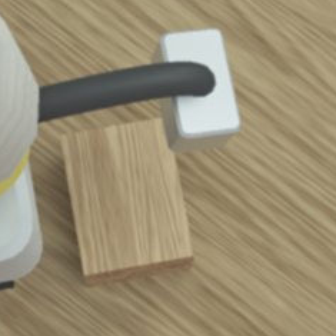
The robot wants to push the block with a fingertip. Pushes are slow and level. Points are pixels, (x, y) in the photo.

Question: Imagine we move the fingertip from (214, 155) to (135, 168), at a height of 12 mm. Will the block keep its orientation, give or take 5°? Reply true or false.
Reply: false
